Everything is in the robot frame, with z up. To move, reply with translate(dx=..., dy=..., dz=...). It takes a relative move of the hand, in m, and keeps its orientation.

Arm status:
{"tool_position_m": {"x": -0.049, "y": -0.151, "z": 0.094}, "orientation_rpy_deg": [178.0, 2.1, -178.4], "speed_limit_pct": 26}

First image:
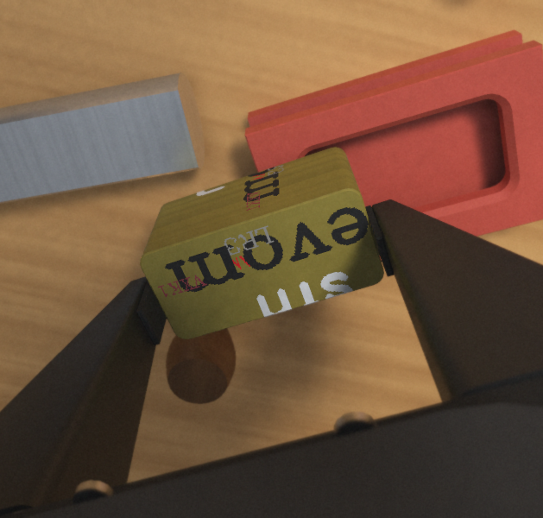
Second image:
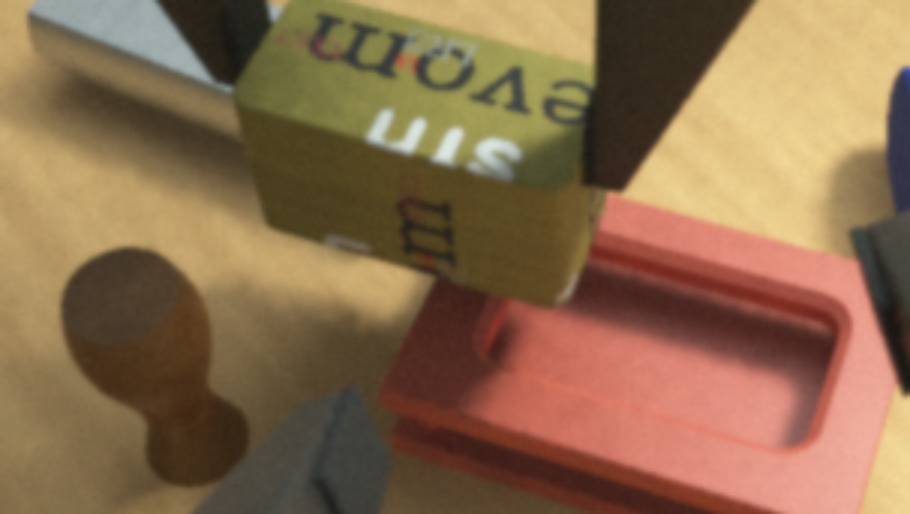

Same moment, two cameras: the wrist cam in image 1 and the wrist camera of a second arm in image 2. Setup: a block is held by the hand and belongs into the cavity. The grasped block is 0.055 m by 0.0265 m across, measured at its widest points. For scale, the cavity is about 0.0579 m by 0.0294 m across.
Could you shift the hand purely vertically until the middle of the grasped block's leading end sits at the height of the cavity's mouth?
translate(dx=0.000, dy=0.000, dz=-0.010)
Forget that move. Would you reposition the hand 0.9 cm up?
translate(dx=0.000, dy=0.000, dz=0.009)
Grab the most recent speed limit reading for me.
26%
